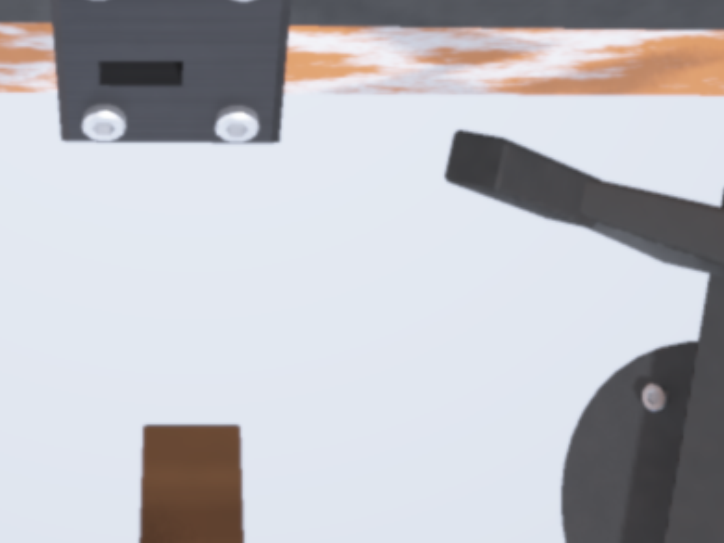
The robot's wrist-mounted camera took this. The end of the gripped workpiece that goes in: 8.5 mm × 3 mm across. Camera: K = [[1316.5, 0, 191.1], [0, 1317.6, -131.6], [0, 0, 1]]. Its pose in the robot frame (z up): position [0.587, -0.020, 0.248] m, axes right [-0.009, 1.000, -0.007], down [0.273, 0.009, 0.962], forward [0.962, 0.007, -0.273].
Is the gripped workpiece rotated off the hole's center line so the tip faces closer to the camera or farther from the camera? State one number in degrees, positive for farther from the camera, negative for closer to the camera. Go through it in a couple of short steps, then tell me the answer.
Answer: If it were straight, the gripped workpiece would be seen about 62° from end-on
It's seen about 62° from end-on
Its tail end leans 62 - 62 = 0°
=> 0
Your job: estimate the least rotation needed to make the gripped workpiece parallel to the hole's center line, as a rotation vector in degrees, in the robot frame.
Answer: [0, 0, 0]
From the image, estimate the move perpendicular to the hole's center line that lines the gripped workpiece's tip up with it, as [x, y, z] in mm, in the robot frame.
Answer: [2.3, -5.8, 1.7]
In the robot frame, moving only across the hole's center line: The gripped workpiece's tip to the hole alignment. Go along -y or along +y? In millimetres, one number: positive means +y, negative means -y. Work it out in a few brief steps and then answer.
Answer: Move right ≈ -5.8 mm, along [0.01, 1.00, 0.01]
Move farther from the camera ≈ 3.0 mm, along [0.81, -0.01, 0.58]
y: -5.8 × 1.0 + 3.0 × -0.01 = -5.8 mm
=> -5.8
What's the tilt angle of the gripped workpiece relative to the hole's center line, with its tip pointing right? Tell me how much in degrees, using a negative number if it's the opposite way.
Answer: 0
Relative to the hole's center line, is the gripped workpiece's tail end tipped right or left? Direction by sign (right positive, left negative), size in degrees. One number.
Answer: 0
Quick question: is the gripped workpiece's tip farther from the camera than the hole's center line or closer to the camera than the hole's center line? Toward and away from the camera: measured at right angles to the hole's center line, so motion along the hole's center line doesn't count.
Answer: closer
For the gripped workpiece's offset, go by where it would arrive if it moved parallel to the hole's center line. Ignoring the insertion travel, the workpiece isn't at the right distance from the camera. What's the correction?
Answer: Move it farther from the camera.
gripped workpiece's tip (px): (191, 431)
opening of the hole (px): (140, 73)
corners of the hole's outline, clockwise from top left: (98, 60), (182, 61), (182, 86), (99, 85)
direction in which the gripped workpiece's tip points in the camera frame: [0.00, -0.62, 0.78]
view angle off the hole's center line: 47°
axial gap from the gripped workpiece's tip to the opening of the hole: 44.5 mm
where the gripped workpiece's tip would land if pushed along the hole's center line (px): (191, 56)
